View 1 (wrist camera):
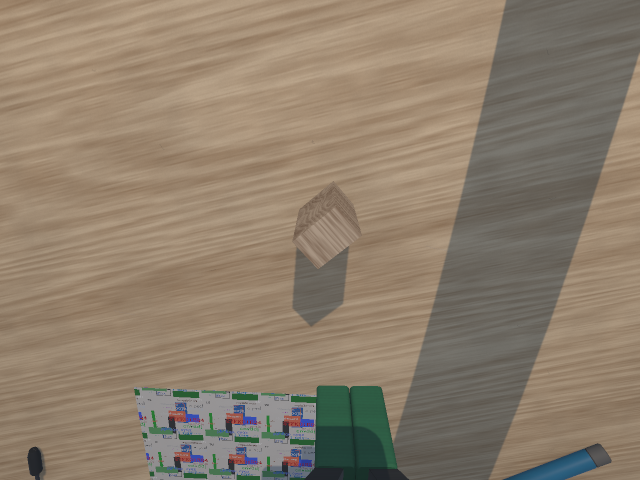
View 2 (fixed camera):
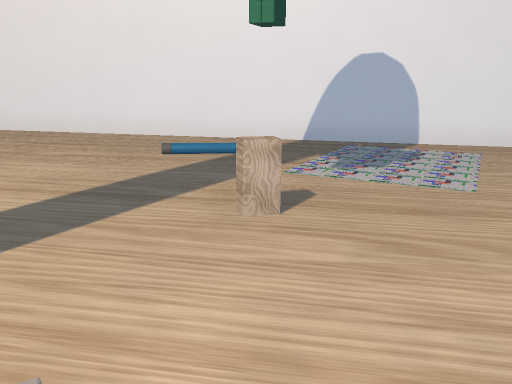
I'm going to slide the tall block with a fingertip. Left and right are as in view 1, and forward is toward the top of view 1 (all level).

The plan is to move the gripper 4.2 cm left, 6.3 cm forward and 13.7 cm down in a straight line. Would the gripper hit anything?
Yes
